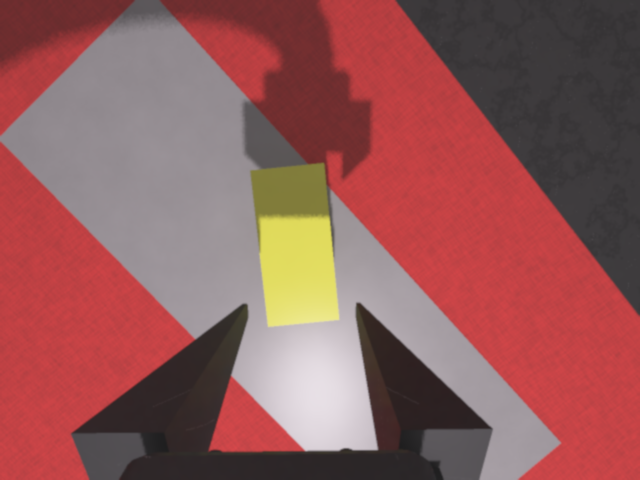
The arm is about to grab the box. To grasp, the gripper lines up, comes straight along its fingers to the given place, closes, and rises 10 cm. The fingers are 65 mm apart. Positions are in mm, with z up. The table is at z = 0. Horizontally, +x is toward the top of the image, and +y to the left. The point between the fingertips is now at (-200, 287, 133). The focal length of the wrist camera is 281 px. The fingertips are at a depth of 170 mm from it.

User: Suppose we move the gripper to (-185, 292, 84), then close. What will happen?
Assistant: It's held firmly, and lifts cleanly.
